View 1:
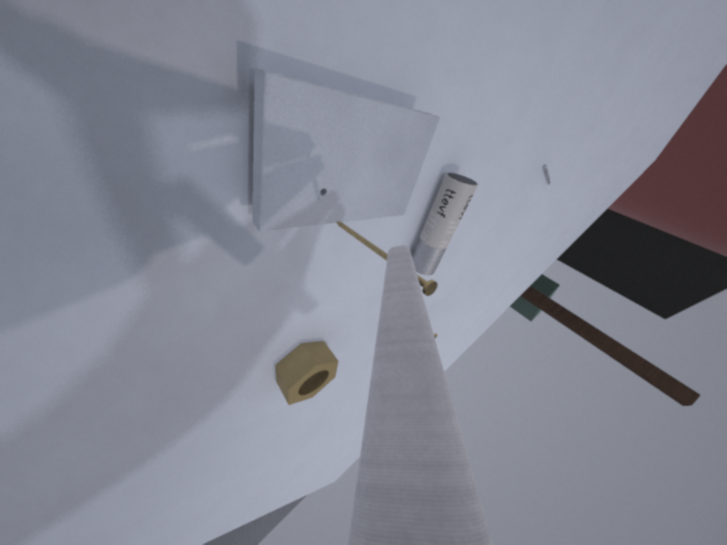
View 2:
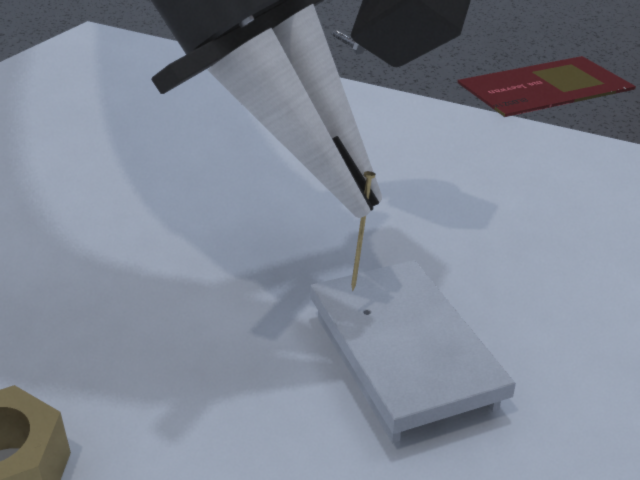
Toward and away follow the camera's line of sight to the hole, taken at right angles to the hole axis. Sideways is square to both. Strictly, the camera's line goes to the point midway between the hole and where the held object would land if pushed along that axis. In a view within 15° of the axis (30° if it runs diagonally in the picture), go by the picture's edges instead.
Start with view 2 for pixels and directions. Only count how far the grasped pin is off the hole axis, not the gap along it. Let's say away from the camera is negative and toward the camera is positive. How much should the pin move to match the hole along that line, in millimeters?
-2.2 mm
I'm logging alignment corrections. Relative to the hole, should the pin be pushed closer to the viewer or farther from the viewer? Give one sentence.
It should be pushed farther from the viewer.
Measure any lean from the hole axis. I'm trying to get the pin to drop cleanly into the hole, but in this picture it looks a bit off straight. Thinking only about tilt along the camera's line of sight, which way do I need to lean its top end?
Toward the camera
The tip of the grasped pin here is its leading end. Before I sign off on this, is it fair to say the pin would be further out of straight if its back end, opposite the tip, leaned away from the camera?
Yes
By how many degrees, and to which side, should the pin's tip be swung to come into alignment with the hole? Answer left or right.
5 degrees, right
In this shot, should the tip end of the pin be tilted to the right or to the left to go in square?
It should be tilted to the right.
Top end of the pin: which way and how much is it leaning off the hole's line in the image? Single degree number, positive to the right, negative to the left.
5°
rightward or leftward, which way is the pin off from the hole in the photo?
leftward
